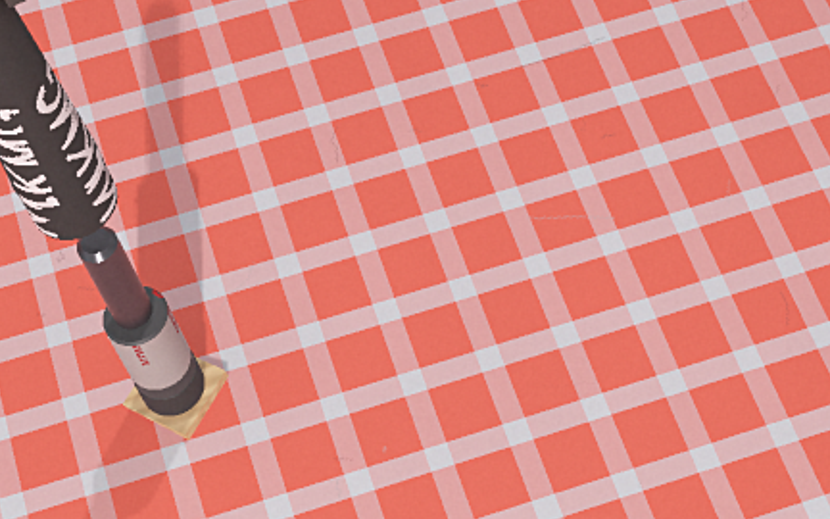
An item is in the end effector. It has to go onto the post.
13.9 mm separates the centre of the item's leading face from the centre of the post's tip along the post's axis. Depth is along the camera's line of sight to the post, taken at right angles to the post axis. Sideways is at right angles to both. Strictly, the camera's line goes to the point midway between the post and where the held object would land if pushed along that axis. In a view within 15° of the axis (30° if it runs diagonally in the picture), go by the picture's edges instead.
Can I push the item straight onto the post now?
Yes. It's lined up and straight, so push it straight on.
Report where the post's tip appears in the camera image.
(95, 240)
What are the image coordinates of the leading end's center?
(74, 202)
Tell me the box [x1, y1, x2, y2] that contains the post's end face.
[81, 228, 109, 253]
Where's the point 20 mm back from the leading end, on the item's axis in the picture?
(42, 143)
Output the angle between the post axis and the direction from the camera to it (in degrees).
35
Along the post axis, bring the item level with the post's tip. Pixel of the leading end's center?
(95, 240)
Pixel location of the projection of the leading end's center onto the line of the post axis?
(74, 202)
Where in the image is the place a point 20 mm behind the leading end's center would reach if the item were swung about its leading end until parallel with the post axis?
(43, 143)
